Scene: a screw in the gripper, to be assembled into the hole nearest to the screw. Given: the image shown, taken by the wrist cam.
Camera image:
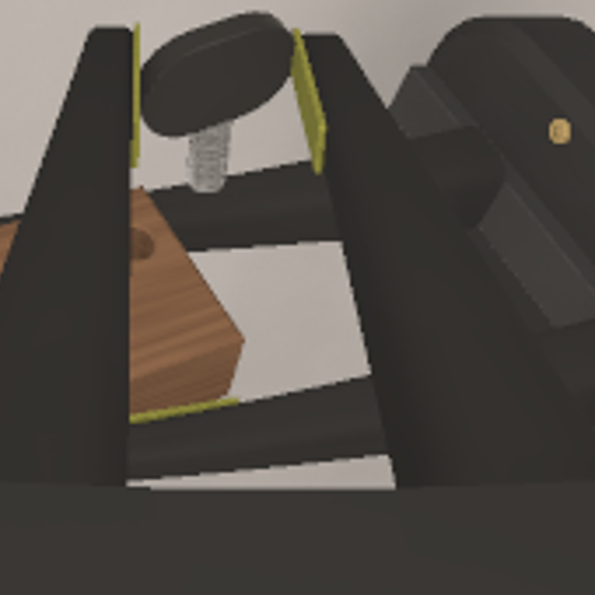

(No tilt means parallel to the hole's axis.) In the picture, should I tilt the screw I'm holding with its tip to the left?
Yes
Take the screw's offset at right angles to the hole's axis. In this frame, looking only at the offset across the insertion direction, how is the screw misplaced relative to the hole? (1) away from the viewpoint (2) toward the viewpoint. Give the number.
1
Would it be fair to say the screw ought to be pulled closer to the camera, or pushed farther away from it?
pulled
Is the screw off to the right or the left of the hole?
It's off to the right.
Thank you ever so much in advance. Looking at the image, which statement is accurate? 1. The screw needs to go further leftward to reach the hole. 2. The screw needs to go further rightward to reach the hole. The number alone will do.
1
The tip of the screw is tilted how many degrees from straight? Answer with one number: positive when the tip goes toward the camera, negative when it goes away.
-4°
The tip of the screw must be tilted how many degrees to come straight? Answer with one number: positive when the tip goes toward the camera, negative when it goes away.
+4°
